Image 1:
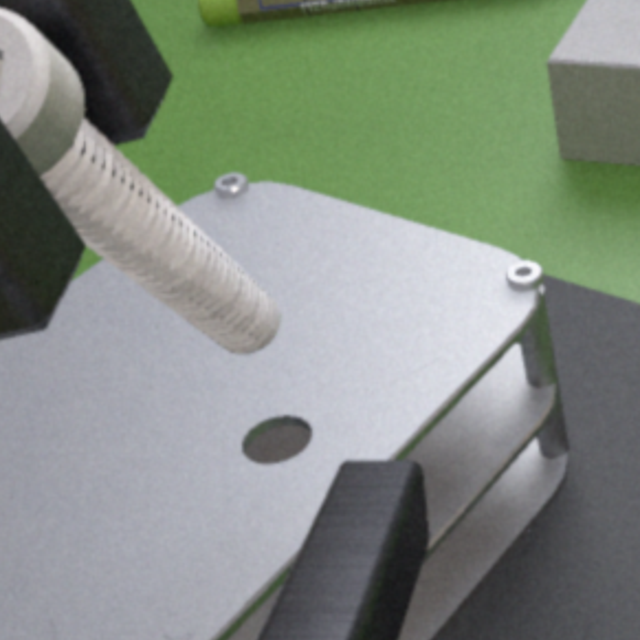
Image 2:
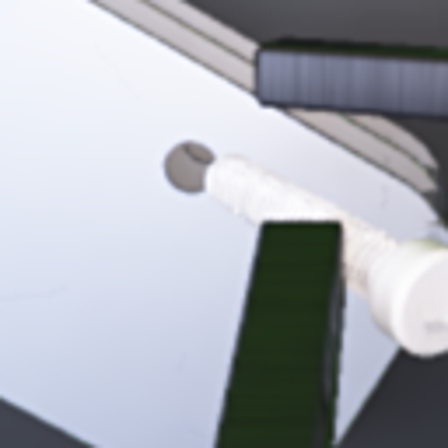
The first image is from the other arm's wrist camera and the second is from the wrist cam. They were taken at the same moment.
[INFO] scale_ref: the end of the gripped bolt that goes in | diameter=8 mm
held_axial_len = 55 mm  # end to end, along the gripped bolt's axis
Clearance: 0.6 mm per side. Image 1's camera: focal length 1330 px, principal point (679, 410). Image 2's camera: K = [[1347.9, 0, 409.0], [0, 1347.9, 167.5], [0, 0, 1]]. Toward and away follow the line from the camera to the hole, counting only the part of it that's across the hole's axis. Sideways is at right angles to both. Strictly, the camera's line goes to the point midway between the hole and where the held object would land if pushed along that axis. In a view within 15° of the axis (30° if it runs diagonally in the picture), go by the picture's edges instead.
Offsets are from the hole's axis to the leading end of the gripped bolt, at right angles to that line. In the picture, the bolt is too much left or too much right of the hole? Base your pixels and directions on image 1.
Too much right
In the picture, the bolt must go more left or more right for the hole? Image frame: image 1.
More left
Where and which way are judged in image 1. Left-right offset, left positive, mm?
-1.3 mm
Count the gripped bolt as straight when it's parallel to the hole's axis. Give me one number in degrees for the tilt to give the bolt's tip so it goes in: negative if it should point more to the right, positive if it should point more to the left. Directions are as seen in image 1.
+14°
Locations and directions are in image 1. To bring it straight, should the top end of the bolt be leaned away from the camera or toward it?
Lean it 30 degrees away from the camera.
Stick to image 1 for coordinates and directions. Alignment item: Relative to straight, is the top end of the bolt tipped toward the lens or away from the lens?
The top end is tipped 30° toward the lens.
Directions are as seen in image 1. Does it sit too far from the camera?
No.
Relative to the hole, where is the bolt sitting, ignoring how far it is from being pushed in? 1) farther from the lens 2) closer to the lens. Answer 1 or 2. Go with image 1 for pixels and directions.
2
